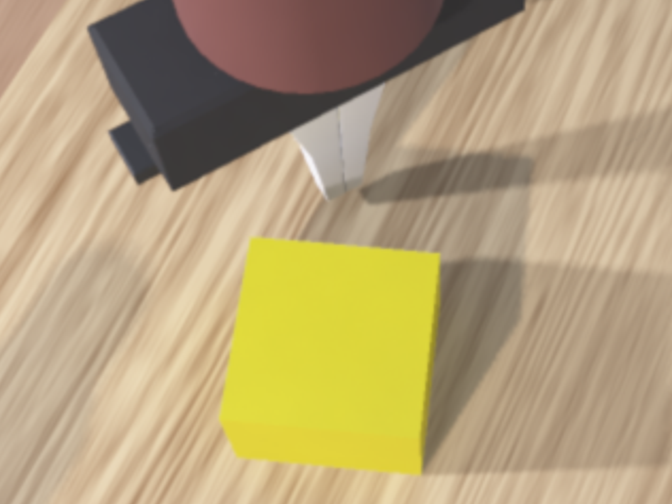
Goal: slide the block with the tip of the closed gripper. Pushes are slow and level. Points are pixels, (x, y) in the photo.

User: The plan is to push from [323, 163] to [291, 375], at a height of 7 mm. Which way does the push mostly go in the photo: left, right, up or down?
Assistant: down

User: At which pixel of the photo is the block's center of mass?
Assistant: [336, 357]

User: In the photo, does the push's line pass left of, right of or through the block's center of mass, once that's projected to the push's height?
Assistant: Left of it

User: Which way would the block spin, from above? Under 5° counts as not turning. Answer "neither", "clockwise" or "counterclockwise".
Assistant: counterclockwise
